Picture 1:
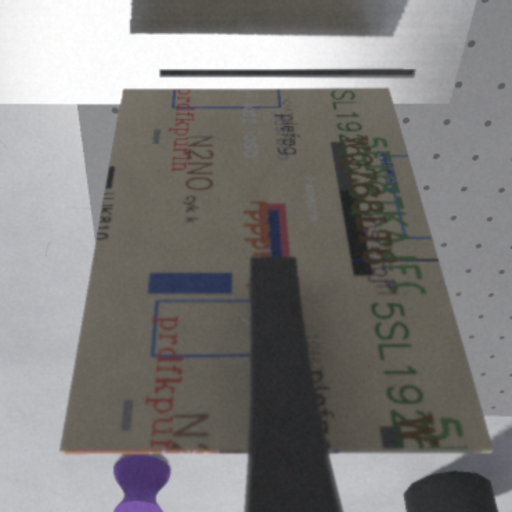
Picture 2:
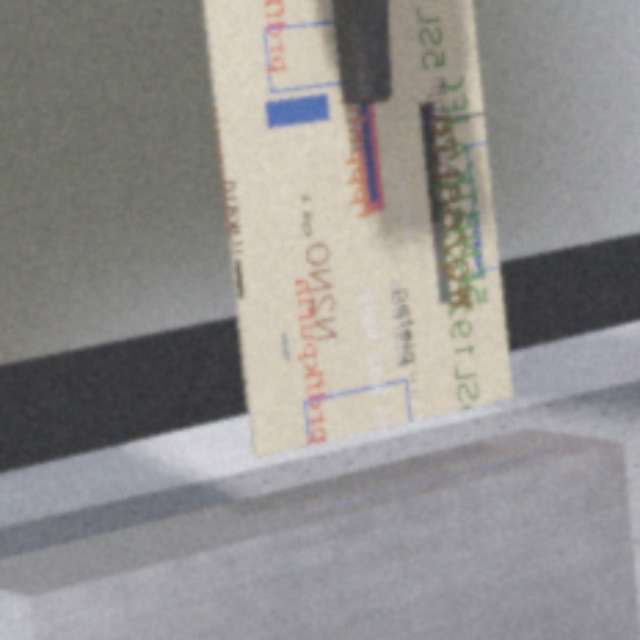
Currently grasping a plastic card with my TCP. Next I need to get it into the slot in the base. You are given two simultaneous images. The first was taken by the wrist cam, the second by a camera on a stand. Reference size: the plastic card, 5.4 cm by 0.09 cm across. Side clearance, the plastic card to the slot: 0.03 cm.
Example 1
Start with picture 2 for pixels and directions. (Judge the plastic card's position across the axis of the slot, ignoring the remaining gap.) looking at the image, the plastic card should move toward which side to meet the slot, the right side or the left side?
the right side
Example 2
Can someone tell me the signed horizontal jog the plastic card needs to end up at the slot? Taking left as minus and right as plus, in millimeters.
+7.3 mm
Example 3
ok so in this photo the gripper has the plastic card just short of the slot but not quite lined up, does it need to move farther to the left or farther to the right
farther to the right
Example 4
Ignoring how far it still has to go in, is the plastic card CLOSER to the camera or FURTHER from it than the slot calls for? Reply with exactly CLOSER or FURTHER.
CLOSER
